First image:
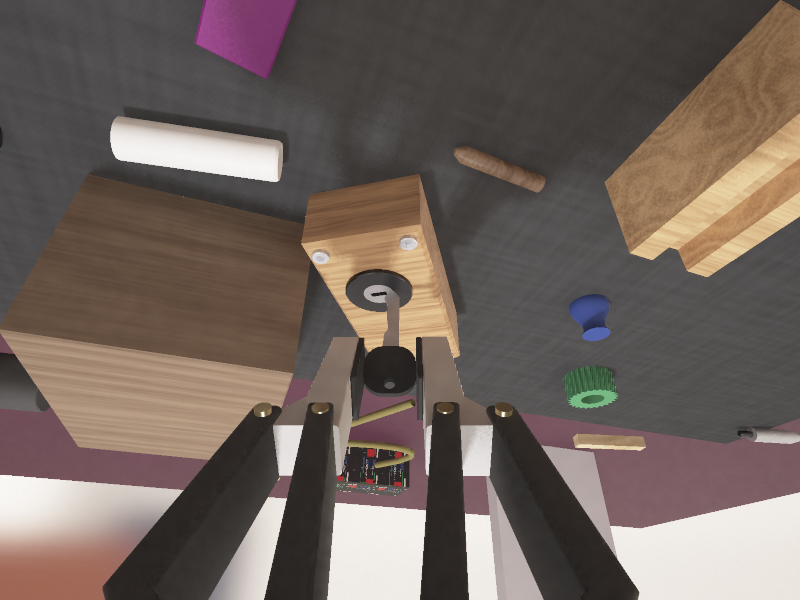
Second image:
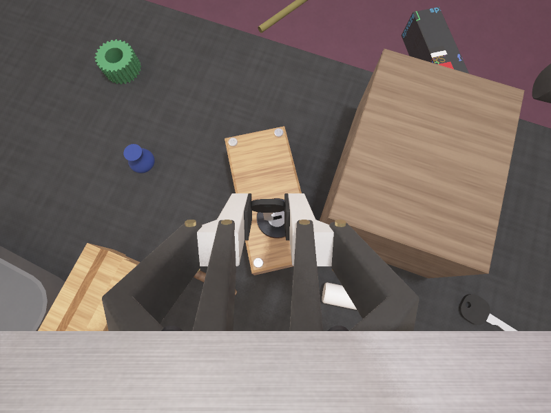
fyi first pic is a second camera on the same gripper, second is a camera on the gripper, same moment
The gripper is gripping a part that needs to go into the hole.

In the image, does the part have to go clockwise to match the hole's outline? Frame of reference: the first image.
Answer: No.

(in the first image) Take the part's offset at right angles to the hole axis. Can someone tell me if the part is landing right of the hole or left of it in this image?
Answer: It's landing right of it.

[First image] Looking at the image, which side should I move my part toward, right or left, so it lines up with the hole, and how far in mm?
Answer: Left, 5.1 mm

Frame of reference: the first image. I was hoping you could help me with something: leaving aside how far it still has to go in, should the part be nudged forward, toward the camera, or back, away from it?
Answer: back

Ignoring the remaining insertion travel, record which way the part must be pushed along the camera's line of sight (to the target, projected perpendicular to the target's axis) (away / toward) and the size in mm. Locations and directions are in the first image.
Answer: Away, 1.4 mm
